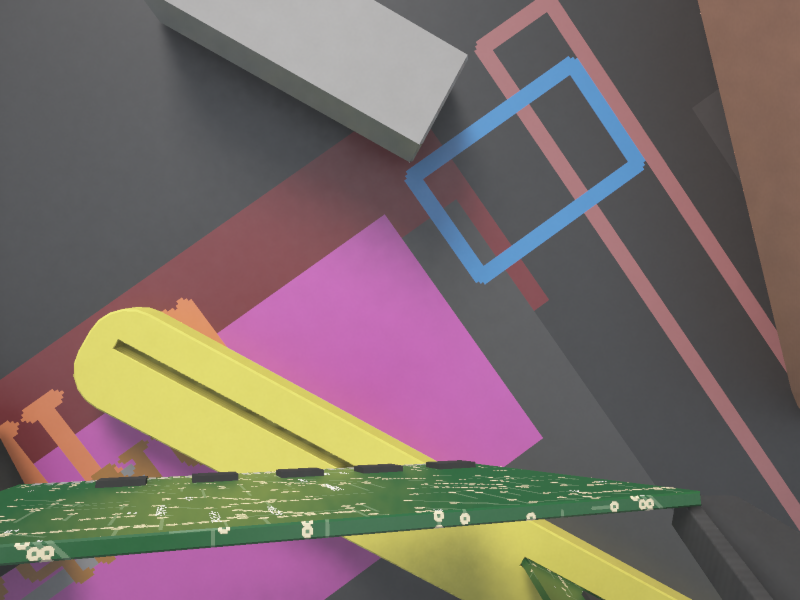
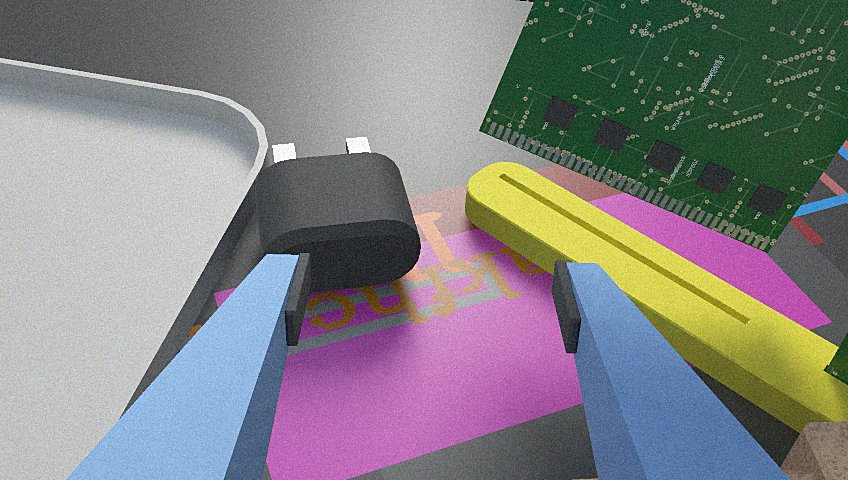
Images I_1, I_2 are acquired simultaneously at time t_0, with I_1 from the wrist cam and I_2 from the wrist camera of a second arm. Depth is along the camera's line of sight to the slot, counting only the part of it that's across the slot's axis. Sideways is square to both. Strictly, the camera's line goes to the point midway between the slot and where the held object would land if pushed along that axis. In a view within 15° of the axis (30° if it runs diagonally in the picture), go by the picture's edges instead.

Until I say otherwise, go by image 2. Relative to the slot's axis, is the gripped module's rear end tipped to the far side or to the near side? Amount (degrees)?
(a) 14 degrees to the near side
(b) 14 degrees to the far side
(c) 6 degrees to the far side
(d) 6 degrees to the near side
b
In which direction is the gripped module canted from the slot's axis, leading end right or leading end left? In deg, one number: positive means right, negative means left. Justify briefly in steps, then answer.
Leading end at [622, 191]
50 mm back along its center line: [721, 13]
If it were straight, that would be at [669, 16]
The difference has a component of 50.7 px right
At about 4.58 px/mm, that's 50.7 / 4.58 = 11.1 mm
Its rear end leans asin(11.1 / 50) = 13° that way, so its leading end points left
=> -13
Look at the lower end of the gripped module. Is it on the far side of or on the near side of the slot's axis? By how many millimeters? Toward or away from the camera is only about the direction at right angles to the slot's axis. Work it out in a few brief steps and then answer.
Image 2: leading end at [622, 191], slot at [614, 242]
Image 1: leading end at [263, 476], slot at [283, 434]
Let g be the gap along the axis, d the offset away from image 2's camera, and s the offset to the right in image 2
s ≈ -1.4 mm
In image 2 it looks 13.5 mm out along the axis: 0.75 g + 0.66 d = 13.5
In image 1 it looks 8.5 mm out along the axis: 0.25 g - 0.92 d - 0.28 s = 8.5
Solving: g = 20.8 mm, d = -3.2 mm
=> 3.2 mm to the near side
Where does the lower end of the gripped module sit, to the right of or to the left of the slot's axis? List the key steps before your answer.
Leading end at [622, 191], slot at [614, 242]
Gap along the axis ≈ 20.6 mm
Pushed straight in, it lands at [607, 248]
Its miss has a component of 5.3 px left
Scale that way ≈ 3.7 px/mm
Offset = 5.3 / 3.7 = 1.4 mm
=> Left
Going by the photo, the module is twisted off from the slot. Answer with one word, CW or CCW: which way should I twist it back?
CW
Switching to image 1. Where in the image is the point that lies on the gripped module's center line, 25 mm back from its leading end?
[283, 487]
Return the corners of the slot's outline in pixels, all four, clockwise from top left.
[123, 342], [441, 512], [436, 521], [118, 351]
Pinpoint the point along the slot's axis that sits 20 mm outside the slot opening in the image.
[273, 459]
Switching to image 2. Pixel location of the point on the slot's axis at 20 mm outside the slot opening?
[629, 187]
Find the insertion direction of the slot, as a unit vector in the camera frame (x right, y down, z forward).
[-0.05, 0.73, 0.69]
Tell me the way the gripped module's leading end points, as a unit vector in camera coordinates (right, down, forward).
[-0.33, 0.78, 0.53]
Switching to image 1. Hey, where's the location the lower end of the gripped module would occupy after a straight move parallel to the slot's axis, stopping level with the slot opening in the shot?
[275, 447]
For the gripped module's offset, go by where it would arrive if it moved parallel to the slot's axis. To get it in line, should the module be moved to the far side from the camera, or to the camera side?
To the camera side, 3.3 mm.
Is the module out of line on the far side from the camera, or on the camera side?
On the far side from the camera, 3.3 mm.
